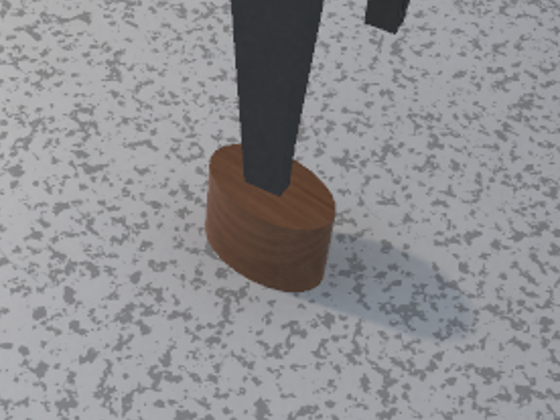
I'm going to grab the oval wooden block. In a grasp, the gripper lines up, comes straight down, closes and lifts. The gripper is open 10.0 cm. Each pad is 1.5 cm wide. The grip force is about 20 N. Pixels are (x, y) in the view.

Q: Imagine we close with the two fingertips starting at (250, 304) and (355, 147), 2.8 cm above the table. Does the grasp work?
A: Yes.
